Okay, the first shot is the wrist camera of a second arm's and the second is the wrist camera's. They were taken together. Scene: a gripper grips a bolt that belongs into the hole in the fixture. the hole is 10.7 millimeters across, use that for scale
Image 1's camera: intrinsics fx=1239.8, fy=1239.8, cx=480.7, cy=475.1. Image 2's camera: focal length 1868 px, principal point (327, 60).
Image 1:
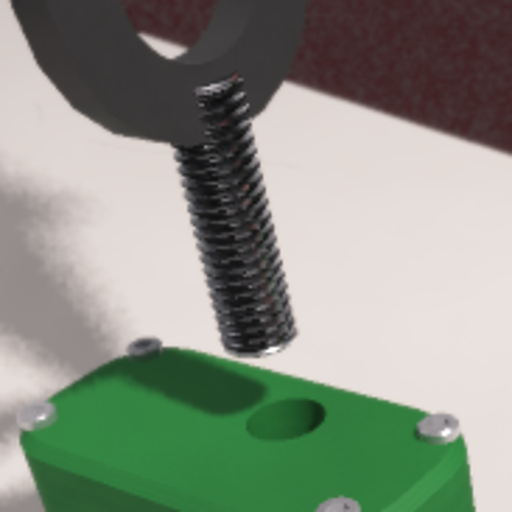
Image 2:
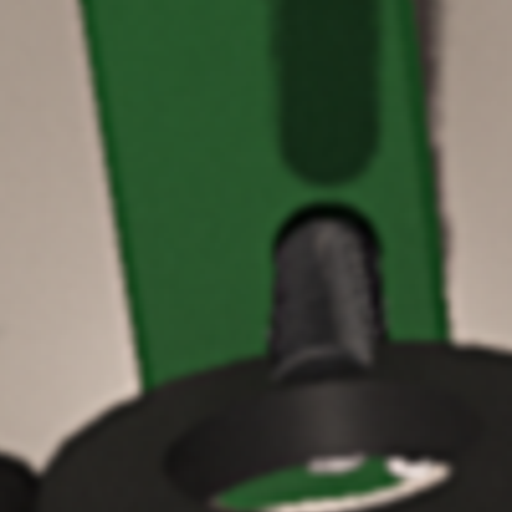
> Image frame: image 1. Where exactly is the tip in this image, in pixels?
(260, 341)
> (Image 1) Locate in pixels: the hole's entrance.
(285, 419)
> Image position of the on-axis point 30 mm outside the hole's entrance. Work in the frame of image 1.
(237, 205)
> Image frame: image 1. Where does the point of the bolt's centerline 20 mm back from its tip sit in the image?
(225, 193)
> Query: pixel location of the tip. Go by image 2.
(327, 271)
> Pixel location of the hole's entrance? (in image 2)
(327, 252)
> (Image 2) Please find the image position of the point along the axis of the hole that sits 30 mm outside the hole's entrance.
(326, 365)
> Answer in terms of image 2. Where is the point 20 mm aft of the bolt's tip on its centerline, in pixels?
(327, 347)
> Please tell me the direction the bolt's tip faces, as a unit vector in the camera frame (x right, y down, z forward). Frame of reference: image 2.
[0.00, -0.19, 0.98]
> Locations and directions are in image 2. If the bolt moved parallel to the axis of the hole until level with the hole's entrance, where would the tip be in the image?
(328, 235)
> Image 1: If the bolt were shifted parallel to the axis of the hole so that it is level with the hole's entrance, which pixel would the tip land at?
(277, 415)
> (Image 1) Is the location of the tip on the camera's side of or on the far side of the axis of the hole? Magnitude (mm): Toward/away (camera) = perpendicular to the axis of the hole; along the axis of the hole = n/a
1.5 mm to the far side
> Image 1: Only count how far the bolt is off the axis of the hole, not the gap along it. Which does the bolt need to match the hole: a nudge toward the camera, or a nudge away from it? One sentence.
It needs a nudge toward the camera.
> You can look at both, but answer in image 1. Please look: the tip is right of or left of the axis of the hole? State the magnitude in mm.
1.0 mm left
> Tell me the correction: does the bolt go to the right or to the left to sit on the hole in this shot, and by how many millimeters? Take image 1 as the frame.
To the right, 1.0 millimeters
